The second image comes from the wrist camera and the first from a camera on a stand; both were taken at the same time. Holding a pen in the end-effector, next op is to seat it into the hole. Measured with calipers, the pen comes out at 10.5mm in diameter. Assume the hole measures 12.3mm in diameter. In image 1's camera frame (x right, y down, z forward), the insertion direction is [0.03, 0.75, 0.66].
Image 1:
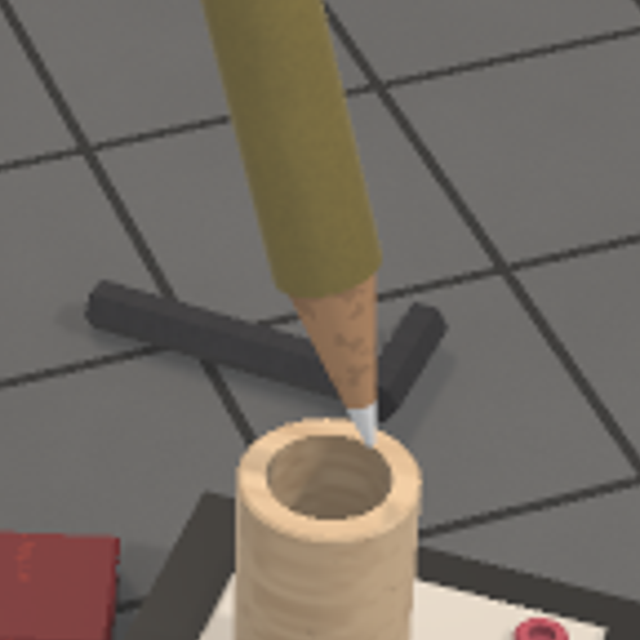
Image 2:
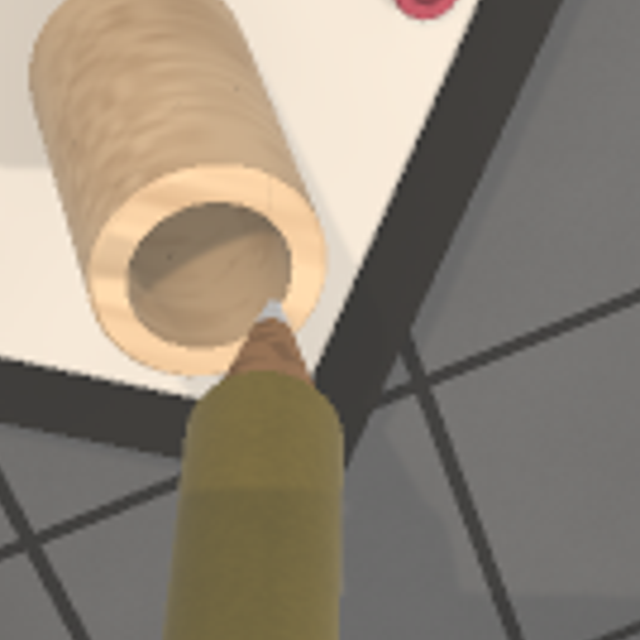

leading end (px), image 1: (370, 443)
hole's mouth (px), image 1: (329, 476)
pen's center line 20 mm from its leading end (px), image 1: (327, 268)
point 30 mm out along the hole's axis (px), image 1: (340, 232)
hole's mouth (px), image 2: (209, 276)
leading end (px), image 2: (273, 306)
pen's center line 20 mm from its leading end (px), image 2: (264, 440)
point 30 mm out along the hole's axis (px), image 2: (297, 529)
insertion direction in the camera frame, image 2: [-0.24, -0.68, 0.69]
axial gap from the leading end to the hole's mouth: 4 mm
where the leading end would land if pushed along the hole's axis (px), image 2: (261, 272)
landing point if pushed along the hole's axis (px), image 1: (369, 477)
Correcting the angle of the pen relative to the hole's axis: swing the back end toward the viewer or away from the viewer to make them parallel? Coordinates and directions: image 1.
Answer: toward
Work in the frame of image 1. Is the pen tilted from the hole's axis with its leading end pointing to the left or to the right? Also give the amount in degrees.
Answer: 14 degrees right
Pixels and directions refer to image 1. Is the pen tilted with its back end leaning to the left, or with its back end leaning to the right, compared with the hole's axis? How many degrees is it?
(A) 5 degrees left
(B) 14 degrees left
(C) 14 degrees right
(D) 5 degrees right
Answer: B
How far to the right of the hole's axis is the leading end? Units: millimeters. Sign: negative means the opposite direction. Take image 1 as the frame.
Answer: 4
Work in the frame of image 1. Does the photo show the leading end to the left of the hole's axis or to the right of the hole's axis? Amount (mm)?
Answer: 4 mm right
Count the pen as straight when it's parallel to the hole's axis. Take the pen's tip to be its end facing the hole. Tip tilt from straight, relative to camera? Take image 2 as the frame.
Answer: 12° away from the camera.
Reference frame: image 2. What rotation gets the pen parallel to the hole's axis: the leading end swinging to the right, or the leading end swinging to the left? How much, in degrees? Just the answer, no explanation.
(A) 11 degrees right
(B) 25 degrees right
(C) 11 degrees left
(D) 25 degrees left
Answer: C
